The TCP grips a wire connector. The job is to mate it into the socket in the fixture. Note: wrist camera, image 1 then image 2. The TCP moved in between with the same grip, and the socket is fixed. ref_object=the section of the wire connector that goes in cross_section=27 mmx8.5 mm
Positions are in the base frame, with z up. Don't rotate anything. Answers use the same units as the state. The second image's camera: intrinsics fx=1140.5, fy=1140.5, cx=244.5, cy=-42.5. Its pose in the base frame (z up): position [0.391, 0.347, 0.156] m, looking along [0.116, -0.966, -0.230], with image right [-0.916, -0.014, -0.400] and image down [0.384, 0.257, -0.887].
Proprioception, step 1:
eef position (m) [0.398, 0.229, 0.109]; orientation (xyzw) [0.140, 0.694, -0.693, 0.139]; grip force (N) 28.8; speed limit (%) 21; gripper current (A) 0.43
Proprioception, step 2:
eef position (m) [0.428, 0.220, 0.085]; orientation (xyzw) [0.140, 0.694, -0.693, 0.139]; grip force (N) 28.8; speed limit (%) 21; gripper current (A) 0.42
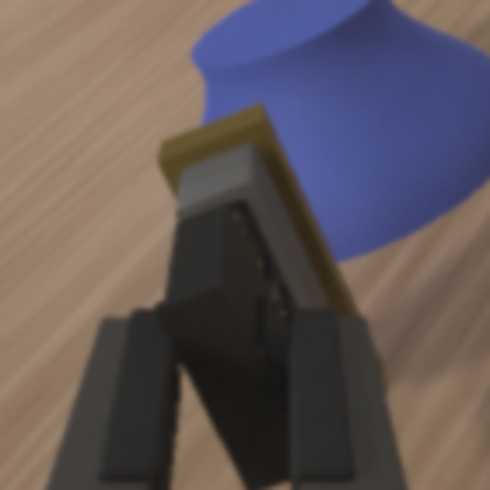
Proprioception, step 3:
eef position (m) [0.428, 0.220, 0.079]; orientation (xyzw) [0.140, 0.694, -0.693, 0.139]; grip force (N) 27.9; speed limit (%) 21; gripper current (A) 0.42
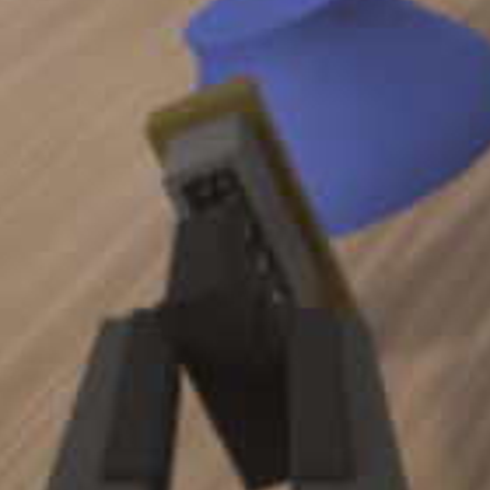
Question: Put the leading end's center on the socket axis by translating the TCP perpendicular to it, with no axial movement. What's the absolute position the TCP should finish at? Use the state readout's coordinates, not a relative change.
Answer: [0.428, 0.220, 0.079]
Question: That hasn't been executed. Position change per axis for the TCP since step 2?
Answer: [0.000, 0.000, -0.006]
